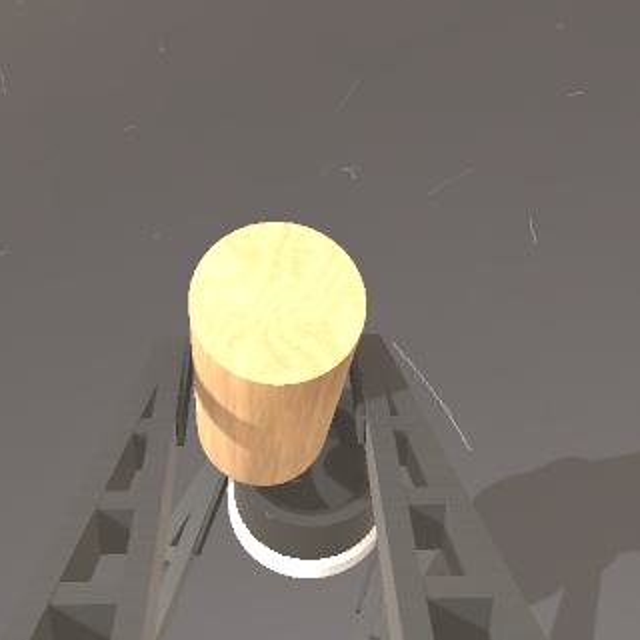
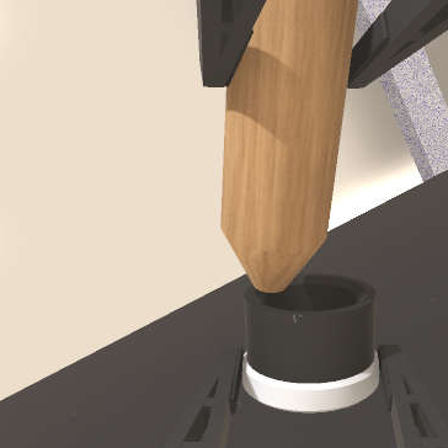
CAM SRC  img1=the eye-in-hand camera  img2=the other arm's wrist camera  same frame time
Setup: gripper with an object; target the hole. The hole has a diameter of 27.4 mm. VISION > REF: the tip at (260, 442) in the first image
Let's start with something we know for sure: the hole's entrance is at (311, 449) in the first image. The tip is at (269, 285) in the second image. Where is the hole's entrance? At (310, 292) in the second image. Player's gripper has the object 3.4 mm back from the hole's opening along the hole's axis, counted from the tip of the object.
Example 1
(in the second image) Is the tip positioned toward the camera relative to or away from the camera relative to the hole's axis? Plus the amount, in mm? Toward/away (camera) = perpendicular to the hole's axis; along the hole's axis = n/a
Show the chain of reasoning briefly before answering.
The second image: tip at (269, 285), hole at (310, 292)
The first image: tip at (260, 442), hole at (311, 449)
Let g be the gap along the axis, d the offset away from the second image's camera, and s the offset to the right in the second image
s ≈ -11.0 mm
In the second image it looks 2.0 mm out along the axis: 0.95 g + 0.31 d + 0.01 s = 2.0
In the first image it looks 0.8 mm out along the axis: 0.46 g + 0.86 d - 0.21 s = 0.8
Solving: g = 3.4 mm, d = -3.6 mm
Answer: Toward, 3.6 mm
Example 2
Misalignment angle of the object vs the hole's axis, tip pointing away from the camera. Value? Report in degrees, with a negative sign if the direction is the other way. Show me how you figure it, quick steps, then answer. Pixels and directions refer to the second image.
If it were straight, the object would be seen about 73° from end-on
It's seen about 62° from end-on
Its tail end leans 73 - 62 = 11° toward the camera, so its tip points away from the camera
Answer: 11
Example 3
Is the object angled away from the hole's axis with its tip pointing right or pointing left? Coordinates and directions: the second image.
Left
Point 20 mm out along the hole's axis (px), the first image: (314, 404)
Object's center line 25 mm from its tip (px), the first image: (264, 407)
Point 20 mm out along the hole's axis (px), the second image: (309, 220)
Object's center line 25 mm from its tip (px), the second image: (277, 196)
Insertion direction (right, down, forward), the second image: [0.00, 0.95, 0.32]
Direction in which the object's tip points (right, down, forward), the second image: [-0.13, 0.87, 0.47]
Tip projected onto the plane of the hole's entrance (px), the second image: (270, 297)
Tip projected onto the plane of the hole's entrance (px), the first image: (260, 449)
